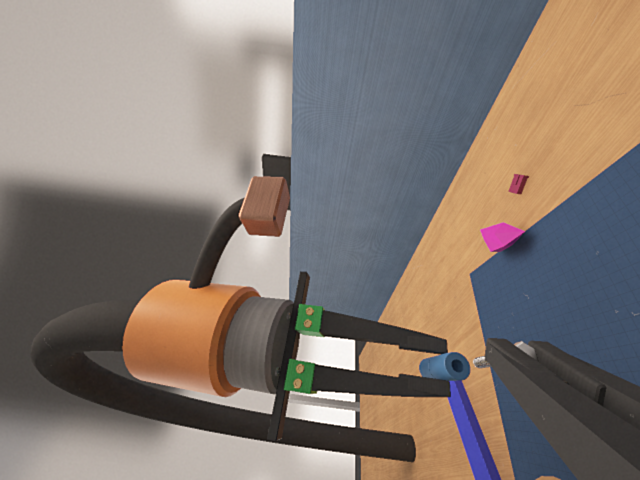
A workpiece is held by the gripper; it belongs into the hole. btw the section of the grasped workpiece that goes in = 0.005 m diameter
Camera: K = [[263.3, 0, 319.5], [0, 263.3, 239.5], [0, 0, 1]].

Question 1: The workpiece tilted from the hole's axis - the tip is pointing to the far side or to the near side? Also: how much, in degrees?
0°
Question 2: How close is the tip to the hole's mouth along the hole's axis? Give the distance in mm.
16.3 mm
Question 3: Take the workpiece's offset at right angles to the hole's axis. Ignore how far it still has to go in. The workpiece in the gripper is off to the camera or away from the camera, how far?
Away from the camera, 2.5 mm.
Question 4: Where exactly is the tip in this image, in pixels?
(478, 363)
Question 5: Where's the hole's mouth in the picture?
(457, 365)
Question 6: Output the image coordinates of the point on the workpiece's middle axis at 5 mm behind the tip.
(483, 361)
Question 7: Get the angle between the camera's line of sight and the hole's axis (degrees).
26
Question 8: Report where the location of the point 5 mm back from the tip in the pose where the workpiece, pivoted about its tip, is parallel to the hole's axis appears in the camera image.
(483, 362)
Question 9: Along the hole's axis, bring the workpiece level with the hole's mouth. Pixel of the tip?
(461, 365)
